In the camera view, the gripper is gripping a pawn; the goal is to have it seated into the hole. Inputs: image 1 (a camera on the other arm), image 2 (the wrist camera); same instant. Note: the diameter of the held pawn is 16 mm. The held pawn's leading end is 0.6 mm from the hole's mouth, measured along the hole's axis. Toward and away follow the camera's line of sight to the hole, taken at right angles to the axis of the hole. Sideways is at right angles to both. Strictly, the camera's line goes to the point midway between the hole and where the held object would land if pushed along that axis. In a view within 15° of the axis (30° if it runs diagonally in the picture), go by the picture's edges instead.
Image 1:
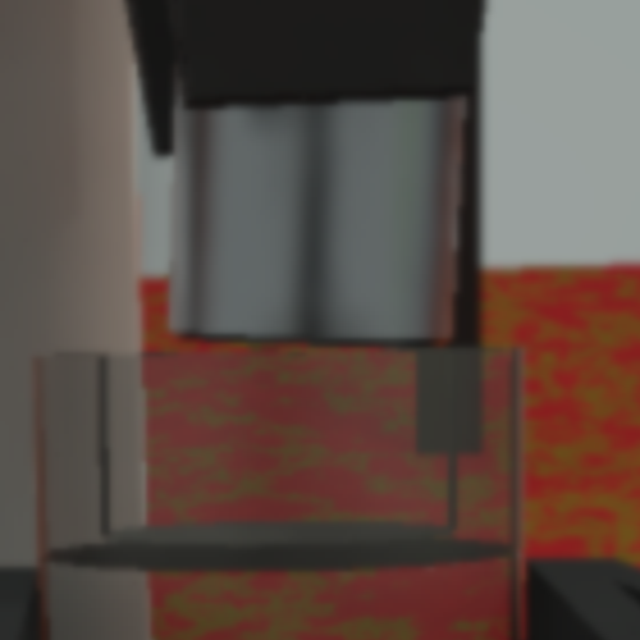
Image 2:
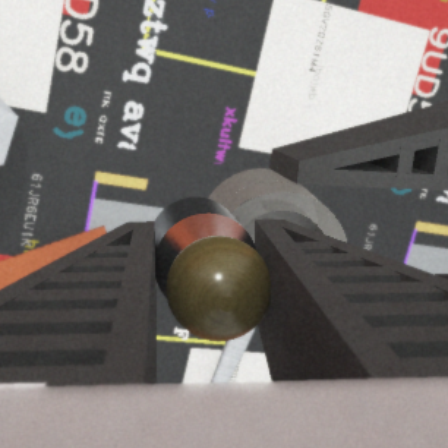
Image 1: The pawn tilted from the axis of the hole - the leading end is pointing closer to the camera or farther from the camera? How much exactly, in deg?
2° farther

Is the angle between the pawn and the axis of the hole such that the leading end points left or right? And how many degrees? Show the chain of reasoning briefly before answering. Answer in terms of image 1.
Leading end at [308, 342]
10 mm back along its center line: [316, 161]
If it were straight, that would be at [307, 162]
The difference has a component of 8.7 px right
At about 17.87 px/mm, that's 8.7 / 17.87 = 0.5 mm
Its back end leans asin(0.5 / 10) = 3° that way, so its leading end points left
Answer: 3° left

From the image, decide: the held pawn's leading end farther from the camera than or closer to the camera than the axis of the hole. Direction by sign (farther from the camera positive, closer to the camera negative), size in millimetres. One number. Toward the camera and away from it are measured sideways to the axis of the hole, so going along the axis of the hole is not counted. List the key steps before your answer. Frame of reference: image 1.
Image 1: leading end at [308, 342], hole at [276, 352]
Image 2: leading end at [194, 242], hole at [279, 260]
Let g be the gap along the axis, d the offset away from image 1's camera, and s the offset to the right in image 1
s ≈ 1.7 mm
In image 1 it looks 0.5 mm out along the axis: 1.0 g - 0.01 d = 0.5
In image 2 it looks -10.7 mm across the axis (right is positive): -0.76 d + 0.65 s = -10.7
Solving: g = 0.7 mm, d = 15.5 mm
Answer: 15.5

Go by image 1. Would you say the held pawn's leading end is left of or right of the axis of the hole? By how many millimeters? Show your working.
Leading end at [308, 342], hole at [276, 352]
Gap along the axis ≈ 0.6 mm
Pushed straight in, it lands at [308, 353]
Its miss has a component of 32.5 px right
Scale that way ≈ 18.68 px/mm
Offset = 32.5 / 18.68 = 1.7 mm
Answer: 1.7 mm right
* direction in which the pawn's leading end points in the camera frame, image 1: [-0.03, 0.98, 0.19]
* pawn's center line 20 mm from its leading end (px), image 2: [210, 271]
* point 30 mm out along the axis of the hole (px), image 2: [318, 322]
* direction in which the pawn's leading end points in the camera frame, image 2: [-0.10, -0.25, 0.96]
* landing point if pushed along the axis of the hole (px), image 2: [194, 241]

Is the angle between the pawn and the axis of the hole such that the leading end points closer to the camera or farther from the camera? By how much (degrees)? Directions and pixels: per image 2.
1° farther
